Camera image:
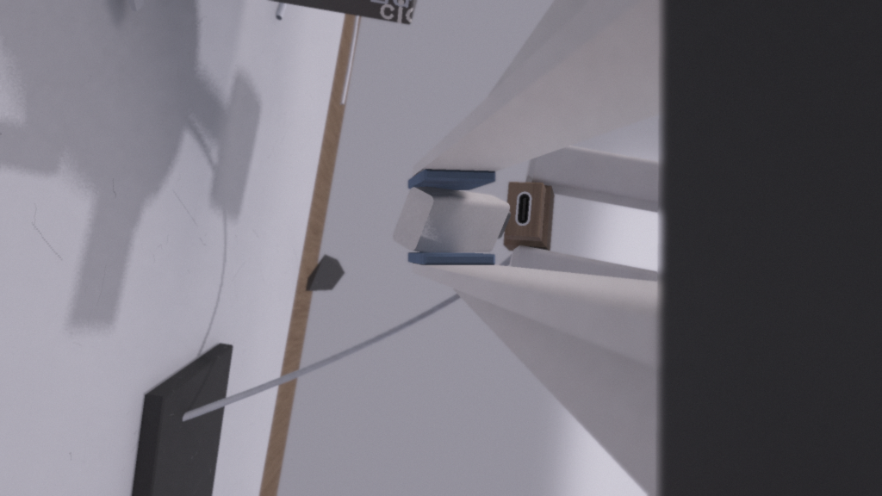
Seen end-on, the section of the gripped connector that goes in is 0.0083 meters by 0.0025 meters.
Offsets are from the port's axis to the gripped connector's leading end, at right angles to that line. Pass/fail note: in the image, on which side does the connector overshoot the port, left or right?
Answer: Left

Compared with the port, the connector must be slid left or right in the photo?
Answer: Right

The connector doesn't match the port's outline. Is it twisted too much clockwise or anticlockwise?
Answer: clockwise

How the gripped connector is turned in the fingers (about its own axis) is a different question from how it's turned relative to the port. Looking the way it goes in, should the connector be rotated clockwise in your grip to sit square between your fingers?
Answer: No

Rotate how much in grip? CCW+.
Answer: +25°

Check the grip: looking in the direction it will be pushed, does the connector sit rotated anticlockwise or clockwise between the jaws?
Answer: It sits rotated clockwise between the jaws.

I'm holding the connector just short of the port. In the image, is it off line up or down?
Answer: down

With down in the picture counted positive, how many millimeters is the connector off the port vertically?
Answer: 7 mm

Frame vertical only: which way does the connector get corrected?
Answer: Toward the top

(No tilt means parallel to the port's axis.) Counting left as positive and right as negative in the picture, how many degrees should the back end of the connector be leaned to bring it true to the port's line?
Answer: -19°

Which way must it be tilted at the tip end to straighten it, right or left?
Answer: left

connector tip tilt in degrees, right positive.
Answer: 19

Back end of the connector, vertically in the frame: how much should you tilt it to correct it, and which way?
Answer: 7°, up

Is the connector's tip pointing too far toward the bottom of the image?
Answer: No
